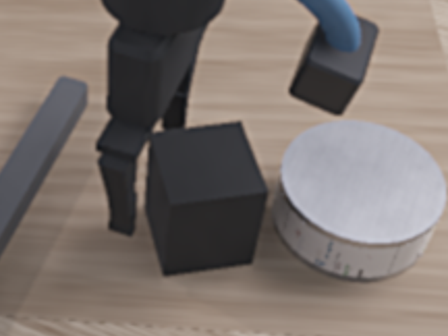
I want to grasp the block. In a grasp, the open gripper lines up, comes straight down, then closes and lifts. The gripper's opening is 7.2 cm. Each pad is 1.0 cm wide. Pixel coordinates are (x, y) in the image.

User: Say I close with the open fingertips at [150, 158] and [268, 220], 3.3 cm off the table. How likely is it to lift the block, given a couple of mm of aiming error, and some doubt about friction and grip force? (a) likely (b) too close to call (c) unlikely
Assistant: b
